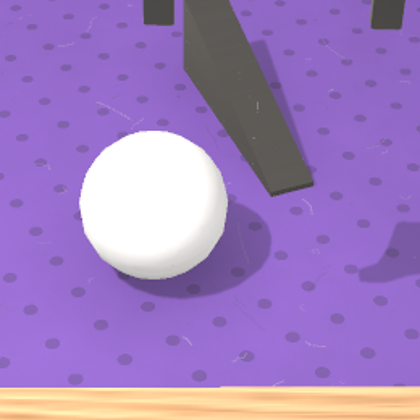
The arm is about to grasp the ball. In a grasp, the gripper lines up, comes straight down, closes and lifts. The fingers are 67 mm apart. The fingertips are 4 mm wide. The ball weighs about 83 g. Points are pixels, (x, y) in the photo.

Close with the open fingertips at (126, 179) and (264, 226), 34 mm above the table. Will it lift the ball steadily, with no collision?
No
